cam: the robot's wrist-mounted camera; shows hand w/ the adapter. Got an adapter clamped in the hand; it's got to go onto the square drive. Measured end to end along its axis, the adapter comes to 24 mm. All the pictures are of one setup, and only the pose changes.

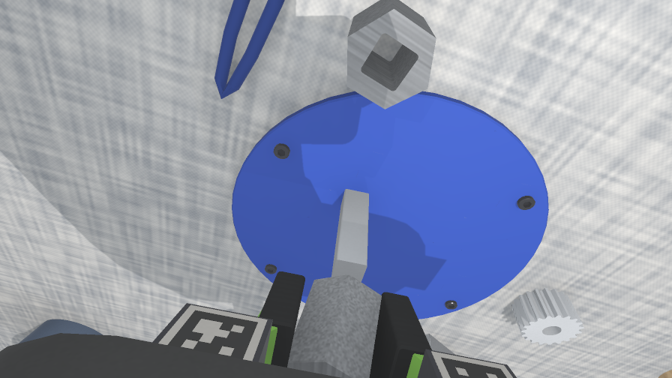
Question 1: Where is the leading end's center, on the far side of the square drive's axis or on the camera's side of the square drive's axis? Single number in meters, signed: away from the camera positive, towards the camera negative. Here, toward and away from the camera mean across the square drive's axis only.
+0.002
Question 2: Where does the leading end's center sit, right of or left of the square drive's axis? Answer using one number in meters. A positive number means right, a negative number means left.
0.000

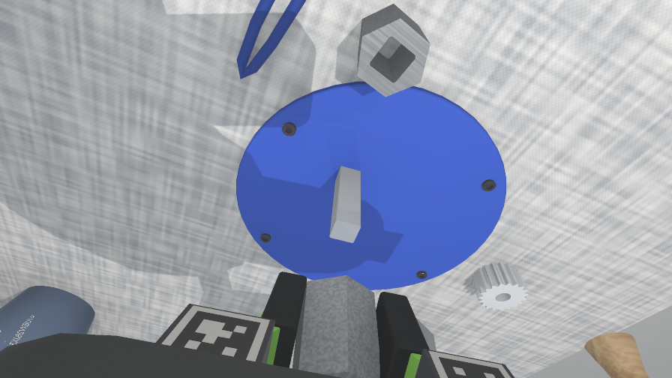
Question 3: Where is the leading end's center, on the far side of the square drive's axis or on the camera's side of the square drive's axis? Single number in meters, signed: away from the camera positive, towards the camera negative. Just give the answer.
-0.004
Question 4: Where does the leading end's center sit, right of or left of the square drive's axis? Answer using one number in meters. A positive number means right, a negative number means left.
-0.002

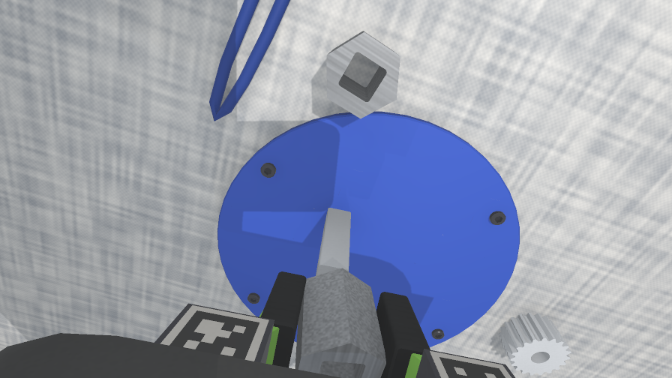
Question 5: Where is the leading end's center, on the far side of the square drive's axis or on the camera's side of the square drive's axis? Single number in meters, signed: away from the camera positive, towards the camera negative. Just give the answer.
0.000
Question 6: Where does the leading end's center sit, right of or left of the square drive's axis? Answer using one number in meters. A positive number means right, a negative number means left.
+0.002

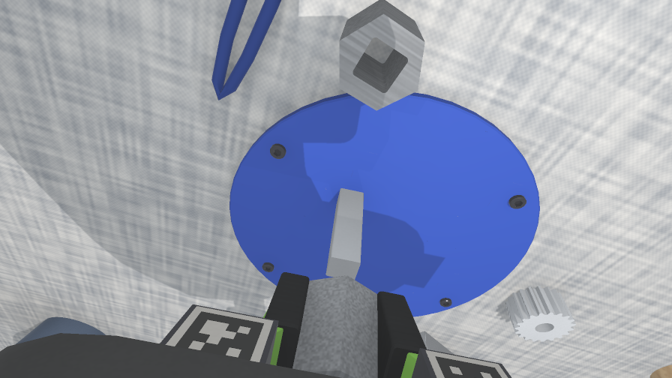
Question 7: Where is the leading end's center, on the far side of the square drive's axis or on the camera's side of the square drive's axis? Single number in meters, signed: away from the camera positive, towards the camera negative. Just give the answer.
0.000
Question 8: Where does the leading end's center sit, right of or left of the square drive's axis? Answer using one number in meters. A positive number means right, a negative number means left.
0.000

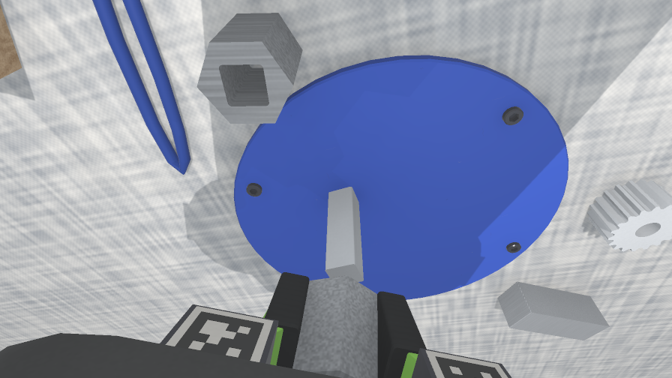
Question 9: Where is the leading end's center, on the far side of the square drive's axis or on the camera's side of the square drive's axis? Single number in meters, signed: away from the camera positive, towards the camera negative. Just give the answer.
+0.001
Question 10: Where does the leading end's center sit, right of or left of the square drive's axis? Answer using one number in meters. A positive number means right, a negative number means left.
-0.001

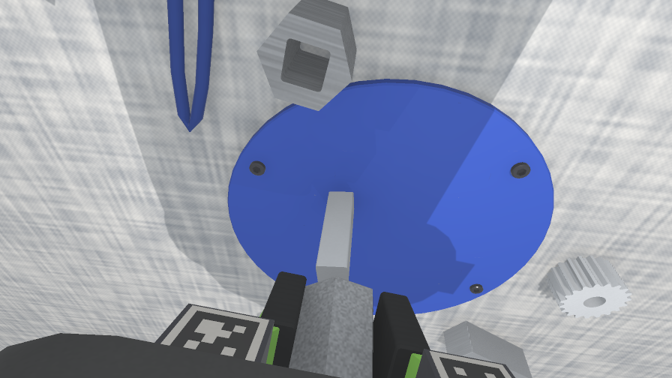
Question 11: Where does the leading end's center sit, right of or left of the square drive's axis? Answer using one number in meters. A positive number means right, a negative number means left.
+0.003

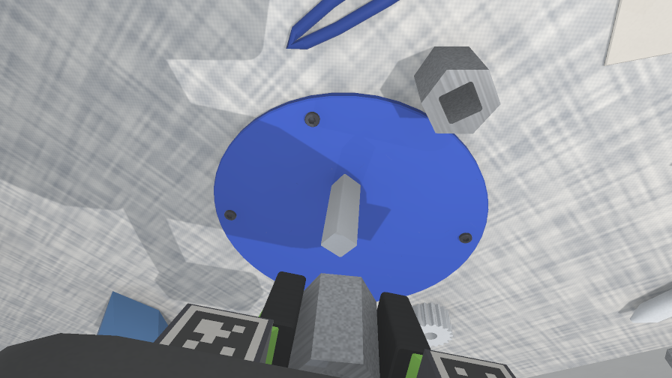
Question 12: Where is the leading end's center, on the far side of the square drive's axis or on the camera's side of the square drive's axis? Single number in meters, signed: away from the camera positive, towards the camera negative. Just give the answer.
-0.003
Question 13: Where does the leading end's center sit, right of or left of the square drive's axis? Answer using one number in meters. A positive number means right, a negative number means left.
+0.002
